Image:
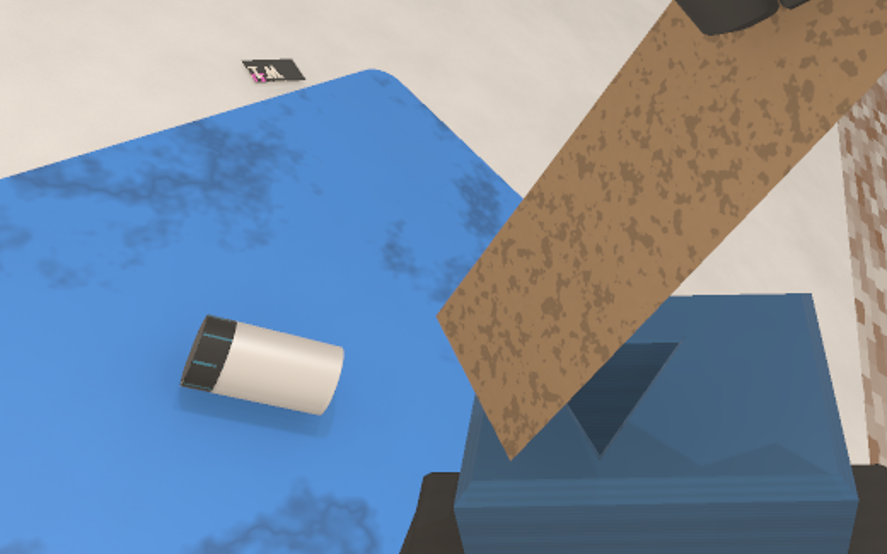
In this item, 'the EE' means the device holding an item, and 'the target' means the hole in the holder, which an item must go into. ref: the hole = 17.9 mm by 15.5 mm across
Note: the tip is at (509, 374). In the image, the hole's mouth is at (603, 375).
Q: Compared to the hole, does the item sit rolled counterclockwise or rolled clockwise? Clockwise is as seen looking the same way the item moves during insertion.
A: counterclockwise

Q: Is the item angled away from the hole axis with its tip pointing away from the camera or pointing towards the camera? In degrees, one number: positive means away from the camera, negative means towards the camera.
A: +8

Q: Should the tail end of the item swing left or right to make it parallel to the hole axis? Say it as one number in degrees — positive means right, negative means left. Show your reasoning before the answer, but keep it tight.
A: Tip at (509, 374)
30 mm back along its center line: (672, 187)
If it were straight, that would be at (470, 136)
The difference has a component of 194.5 px right
At about 11.75 px/mm, that's 194.5 / 11.75 = 16.6 mm
Its tail end leans asin(16.6 / 30) = 34° that way, so its tip points left
Answer: -34

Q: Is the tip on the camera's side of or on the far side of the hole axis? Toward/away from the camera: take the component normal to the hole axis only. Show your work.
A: Tip at (509, 374), hole at (603, 375)
Gap along the axis ≈ 7.9 mm
Pushed straight in, it lands at (517, 422)
Its miss has a component of 33.9 px towards the camera
Scale that way ≈ 7.17 px/mm
Offset = 33.9 / 7.17 = 4.7 mm
Answer: camera's side

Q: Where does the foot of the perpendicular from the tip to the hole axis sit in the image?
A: (599, 327)
